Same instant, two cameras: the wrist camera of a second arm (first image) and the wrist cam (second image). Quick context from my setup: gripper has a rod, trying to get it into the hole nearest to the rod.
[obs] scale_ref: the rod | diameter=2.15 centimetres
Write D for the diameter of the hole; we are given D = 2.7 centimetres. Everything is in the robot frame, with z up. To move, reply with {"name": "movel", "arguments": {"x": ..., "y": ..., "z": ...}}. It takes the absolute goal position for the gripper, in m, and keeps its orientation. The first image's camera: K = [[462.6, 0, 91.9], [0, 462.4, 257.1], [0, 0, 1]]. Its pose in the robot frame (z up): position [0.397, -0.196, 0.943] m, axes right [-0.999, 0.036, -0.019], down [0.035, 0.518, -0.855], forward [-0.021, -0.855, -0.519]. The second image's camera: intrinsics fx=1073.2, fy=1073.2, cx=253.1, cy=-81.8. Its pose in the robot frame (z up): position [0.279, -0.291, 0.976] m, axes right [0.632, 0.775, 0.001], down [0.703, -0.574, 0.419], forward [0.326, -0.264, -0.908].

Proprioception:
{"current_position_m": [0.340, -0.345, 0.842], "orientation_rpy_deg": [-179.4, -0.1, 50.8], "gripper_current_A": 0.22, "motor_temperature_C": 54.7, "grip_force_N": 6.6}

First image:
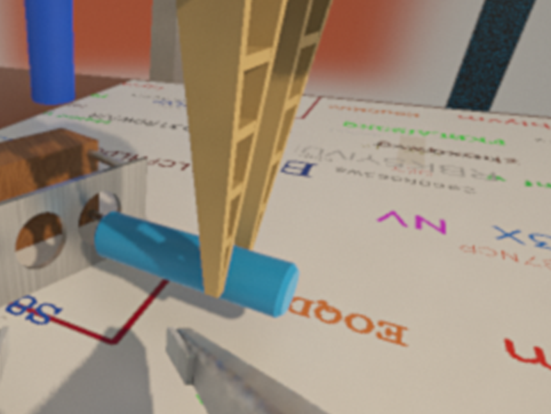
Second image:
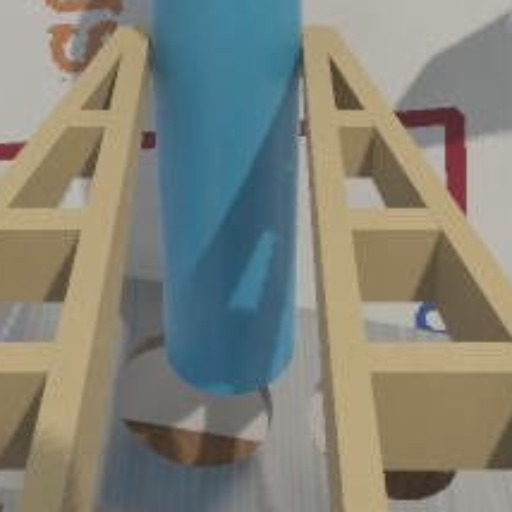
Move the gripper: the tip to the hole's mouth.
{"name": "movel", "arguments": {"x": 0.342, "y": -0.354, "z": 0.845}}
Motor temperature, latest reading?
54.7 C
